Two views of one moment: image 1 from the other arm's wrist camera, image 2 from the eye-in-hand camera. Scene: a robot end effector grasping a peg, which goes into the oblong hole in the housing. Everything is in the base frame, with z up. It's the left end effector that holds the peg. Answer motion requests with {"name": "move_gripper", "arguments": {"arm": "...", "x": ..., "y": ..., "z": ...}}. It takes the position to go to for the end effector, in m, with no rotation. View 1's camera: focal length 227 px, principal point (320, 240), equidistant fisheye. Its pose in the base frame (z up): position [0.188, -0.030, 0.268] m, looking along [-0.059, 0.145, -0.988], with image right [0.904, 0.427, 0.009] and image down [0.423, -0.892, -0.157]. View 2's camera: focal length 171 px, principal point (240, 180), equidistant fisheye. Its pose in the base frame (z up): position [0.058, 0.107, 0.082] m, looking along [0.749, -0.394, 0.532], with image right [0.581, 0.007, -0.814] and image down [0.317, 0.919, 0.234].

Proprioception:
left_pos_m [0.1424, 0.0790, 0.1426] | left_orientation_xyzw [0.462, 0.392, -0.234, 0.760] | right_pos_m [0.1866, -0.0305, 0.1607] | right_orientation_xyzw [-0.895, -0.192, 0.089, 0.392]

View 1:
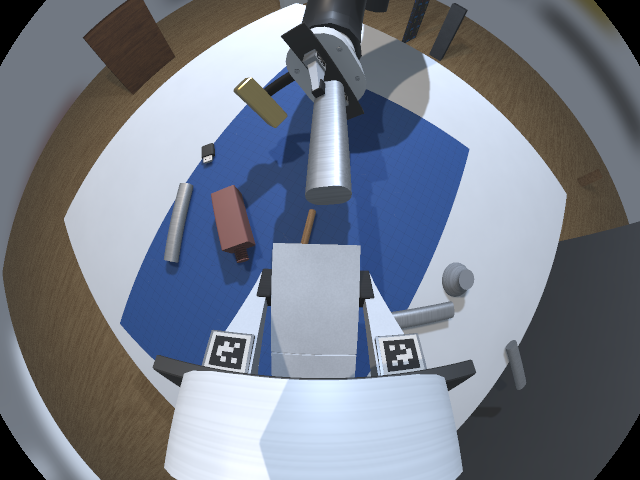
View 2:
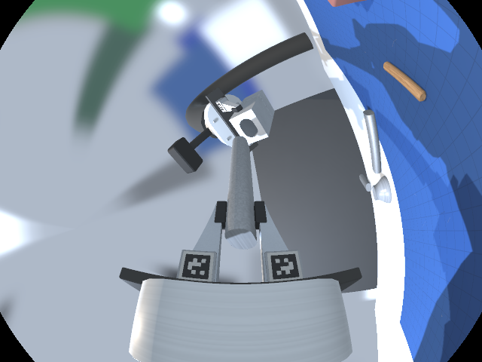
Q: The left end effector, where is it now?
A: [0.1424, 0.0790, 0.1426]

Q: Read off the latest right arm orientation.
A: [-0.895, -0.192, 0.089, 0.392]
